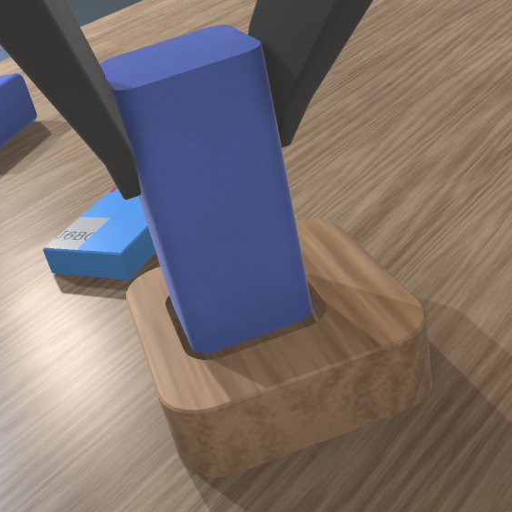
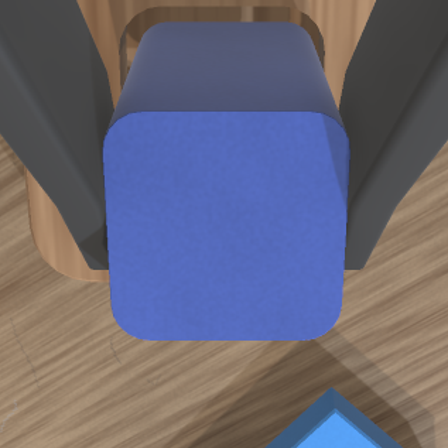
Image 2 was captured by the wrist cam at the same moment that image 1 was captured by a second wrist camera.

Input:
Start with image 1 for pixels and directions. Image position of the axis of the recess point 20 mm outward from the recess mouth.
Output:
(225, 238)
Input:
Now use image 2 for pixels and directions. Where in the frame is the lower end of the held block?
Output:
(226, 112)
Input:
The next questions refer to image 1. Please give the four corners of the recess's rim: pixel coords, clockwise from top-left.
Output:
(160, 293), (283, 250), (337, 316), (191, 368)
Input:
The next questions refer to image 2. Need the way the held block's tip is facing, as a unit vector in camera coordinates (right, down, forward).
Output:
[0.00, -0.49, 0.87]
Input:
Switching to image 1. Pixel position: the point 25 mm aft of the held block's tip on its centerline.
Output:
(217, 221)
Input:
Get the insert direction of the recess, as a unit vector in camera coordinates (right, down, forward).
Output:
[0.23, 0.83, 0.50]
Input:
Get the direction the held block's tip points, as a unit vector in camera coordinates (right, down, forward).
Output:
[0.24, 0.83, 0.51]
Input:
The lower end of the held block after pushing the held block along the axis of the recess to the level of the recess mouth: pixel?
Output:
(238, 305)
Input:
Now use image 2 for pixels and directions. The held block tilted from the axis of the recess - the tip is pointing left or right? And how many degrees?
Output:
0 deg
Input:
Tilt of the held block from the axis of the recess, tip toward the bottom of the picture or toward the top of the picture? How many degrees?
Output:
0 deg
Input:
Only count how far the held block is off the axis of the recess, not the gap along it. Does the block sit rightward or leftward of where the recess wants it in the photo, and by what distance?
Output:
Rightward, 0.8 mm
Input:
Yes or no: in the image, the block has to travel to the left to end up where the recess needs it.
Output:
Yes
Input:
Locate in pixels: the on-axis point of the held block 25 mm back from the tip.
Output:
(226, 148)
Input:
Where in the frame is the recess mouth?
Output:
(221, 112)
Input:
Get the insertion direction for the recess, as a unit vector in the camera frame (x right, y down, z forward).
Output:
[0.01, -0.49, 0.87]
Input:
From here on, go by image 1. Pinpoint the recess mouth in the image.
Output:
(241, 303)
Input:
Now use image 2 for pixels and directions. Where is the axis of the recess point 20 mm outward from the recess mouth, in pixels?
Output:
(220, 140)
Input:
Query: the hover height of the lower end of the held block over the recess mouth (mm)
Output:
0.2 mm
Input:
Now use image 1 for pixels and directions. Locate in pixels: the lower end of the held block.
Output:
(238, 304)
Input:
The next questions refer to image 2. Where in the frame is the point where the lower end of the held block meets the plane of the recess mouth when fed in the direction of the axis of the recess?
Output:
(226, 111)
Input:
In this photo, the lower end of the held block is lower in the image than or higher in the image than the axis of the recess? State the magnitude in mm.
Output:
Higher, 0.1 mm
